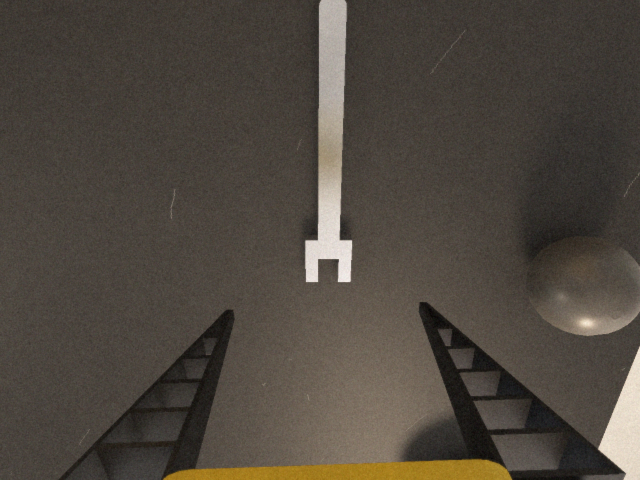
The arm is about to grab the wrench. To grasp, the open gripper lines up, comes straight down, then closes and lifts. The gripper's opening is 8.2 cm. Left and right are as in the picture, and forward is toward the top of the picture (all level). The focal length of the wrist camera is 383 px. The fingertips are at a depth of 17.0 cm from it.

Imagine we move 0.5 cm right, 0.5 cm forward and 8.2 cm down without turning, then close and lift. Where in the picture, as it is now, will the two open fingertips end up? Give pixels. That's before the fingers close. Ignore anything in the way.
(266, 227) and (396, 222)

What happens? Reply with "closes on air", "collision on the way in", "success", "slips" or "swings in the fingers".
closes on air

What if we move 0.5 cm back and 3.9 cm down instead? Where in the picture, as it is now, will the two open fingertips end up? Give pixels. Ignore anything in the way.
(248, 277) and (400, 271)

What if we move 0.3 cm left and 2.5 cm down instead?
(236, 283) and (400, 277)

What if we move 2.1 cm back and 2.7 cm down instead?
(247, 315) and (402, 309)

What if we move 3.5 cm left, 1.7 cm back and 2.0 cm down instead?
(175, 317) and (336, 311)

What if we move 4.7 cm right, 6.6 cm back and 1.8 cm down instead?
(335, 390) and (481, 385)

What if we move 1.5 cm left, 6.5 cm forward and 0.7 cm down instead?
(183, 166) and (395, 157)

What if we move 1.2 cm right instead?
(260, 314) and (445, 306)
